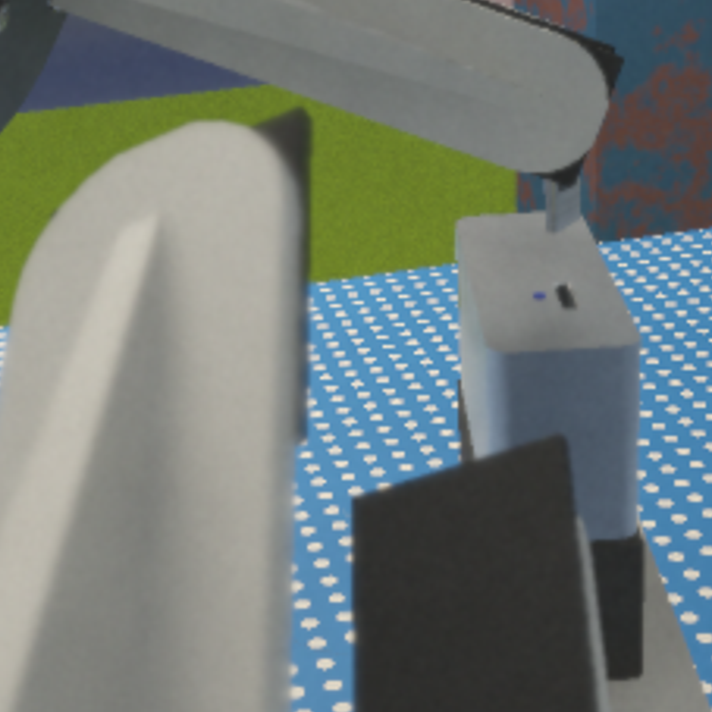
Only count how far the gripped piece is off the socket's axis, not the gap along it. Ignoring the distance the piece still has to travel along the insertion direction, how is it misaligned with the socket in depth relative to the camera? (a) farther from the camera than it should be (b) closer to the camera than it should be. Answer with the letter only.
a
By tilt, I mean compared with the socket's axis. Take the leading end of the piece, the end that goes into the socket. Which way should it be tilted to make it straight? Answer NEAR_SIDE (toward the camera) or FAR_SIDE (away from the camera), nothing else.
FAR_SIDE
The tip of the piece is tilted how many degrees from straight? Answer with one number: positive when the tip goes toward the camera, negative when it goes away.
+5°
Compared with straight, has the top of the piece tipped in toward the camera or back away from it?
It has tipped 5 degrees back away from the camera.
